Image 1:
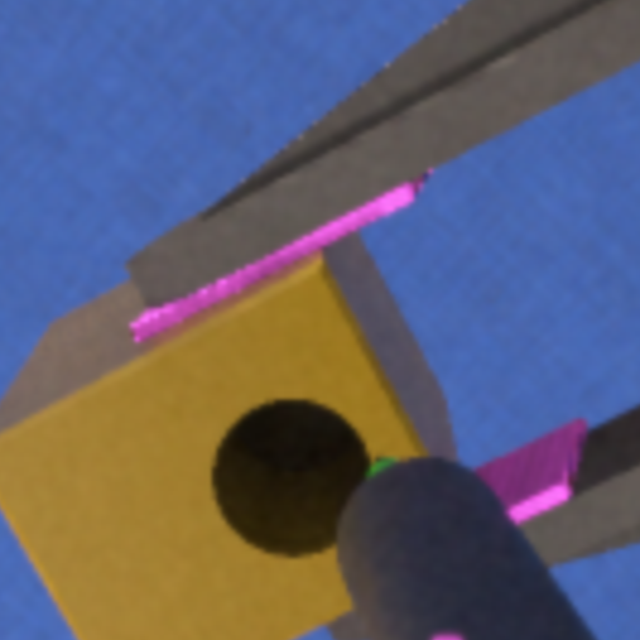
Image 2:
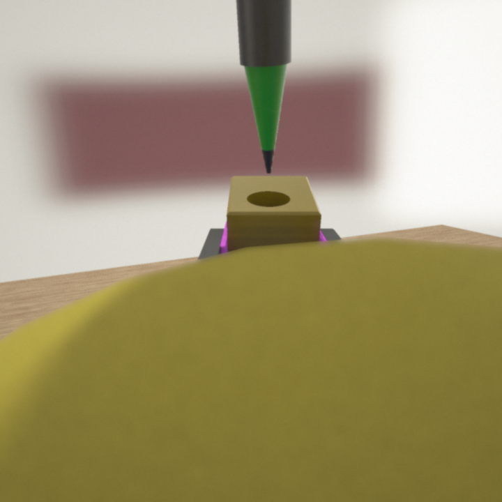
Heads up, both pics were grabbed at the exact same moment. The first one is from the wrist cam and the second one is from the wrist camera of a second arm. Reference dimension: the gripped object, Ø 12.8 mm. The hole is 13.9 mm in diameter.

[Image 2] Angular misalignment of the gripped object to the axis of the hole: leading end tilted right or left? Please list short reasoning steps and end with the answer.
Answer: Leading end at (268, 172)
30 mm back along its center line: (265, 58)
If it were straight, that would be at (271, 57)
The difference has a component of 5.8 px left
At about 4.01 px/mm, that's 5.8 / 4.01 = 1.4 mm
Its tail end leans asin(1.4 / 30) = 3° that way, so its leading end points right
=> Right
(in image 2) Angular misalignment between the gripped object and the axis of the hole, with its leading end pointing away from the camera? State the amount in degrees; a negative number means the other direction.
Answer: 5
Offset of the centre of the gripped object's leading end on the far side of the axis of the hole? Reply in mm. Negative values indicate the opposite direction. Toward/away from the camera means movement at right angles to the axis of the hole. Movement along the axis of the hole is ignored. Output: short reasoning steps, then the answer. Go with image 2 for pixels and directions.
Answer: Leading end at (268, 172), hole at (268, 198)
Gap along the axis ≈ 11.0 mm
Pushed straight in, it lands at (268, 208)
Its miss has a component of 9.9 px toward the camera
Scale that way ≈ 1.21 px/mm
Offset = 9.9 / 1.21 = 8.2 mm
=> -8.2
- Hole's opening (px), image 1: (292, 478)
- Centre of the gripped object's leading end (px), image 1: (380, 463)
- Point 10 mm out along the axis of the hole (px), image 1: (290, 502)
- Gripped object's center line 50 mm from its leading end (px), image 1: (462, 616)
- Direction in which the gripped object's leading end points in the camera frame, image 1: [-0.12, -0.33, 0.94]
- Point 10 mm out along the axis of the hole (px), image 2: (269, 167)
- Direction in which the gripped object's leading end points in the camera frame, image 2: [0.05, 0.84, 0.54]
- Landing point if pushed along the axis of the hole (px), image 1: (378, 438)
